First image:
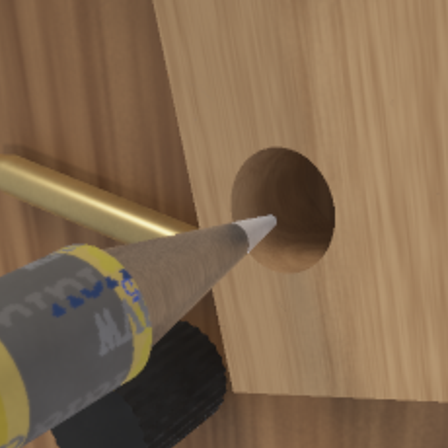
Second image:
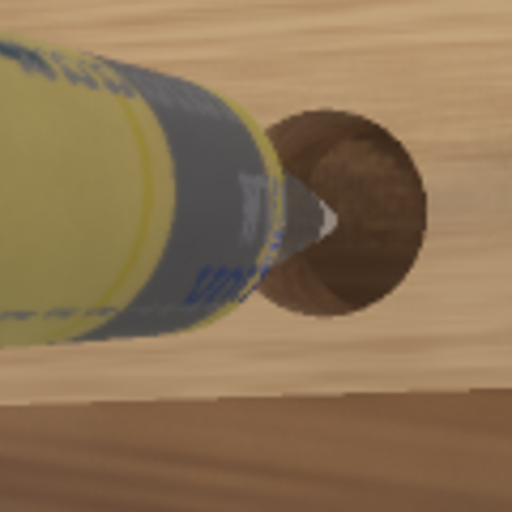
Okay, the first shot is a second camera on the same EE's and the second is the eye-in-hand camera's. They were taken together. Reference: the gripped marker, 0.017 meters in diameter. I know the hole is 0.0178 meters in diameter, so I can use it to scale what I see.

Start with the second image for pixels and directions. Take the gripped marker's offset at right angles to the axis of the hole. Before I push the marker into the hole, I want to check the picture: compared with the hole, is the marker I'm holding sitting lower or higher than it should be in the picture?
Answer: lower
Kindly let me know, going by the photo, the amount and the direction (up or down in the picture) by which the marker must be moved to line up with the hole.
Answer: Up, 0.7 mm
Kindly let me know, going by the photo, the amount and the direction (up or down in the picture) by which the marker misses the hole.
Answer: Down, 0.7 mm
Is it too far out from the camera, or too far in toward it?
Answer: Too far in toward the camera, 0.8 mm.
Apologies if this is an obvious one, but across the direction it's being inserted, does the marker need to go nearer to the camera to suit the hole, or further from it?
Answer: further
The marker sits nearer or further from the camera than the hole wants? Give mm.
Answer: Nearer, 0.8 mm.
